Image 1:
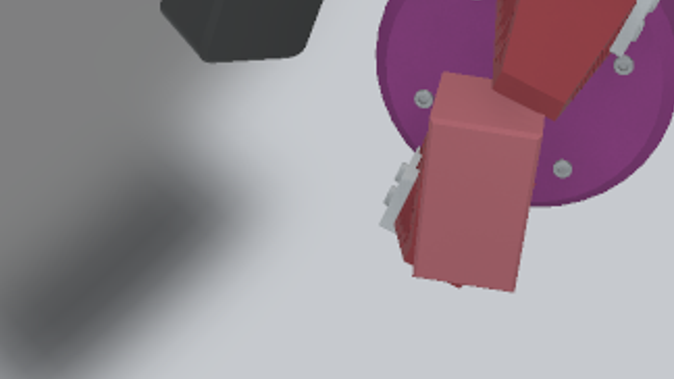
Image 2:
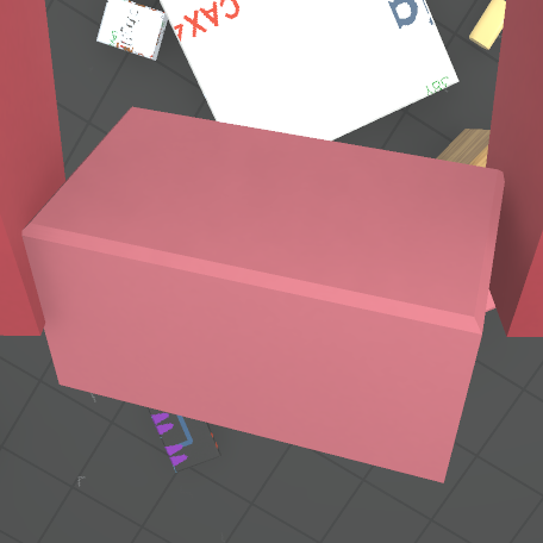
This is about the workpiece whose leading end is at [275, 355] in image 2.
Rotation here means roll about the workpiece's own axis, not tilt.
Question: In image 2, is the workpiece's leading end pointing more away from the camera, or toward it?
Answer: Away

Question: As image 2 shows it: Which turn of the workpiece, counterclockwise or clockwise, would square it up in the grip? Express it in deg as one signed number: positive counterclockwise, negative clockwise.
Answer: 17
